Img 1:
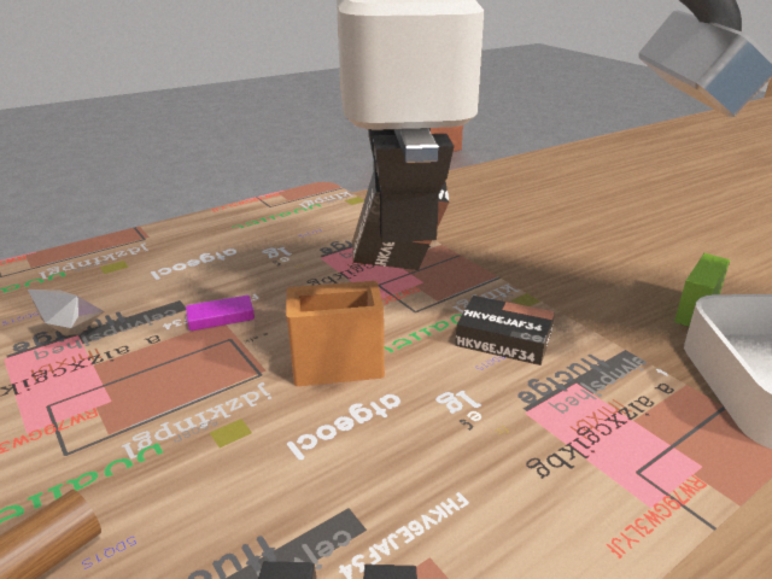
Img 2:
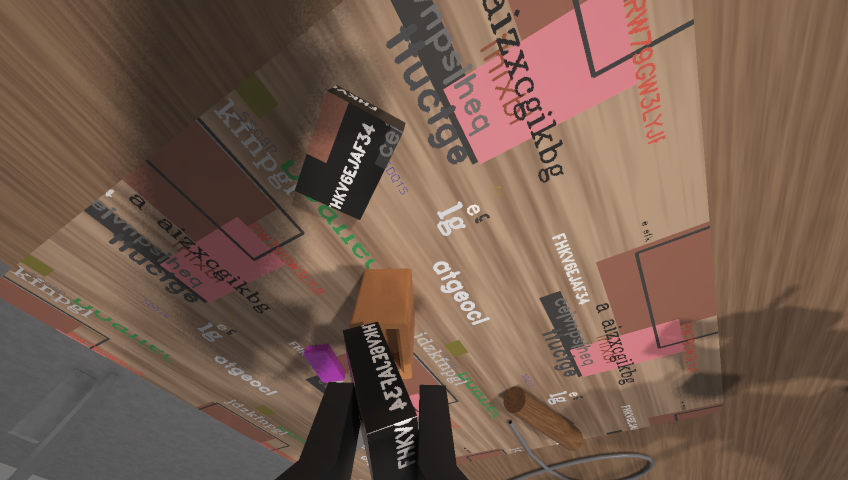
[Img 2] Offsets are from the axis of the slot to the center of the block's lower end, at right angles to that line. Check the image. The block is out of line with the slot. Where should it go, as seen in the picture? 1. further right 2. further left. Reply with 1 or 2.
1
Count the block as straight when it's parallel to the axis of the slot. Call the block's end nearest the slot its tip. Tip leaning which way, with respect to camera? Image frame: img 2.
Away from the camera.
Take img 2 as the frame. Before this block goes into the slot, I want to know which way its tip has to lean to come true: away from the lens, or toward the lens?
Toward the lens
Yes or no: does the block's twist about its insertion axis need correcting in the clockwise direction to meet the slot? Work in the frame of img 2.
No
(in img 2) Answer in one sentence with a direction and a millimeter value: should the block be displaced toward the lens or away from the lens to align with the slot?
It should be displaced 25.1 mm away from the lens.
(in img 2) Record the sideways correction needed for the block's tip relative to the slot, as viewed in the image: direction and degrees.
Right, 19°
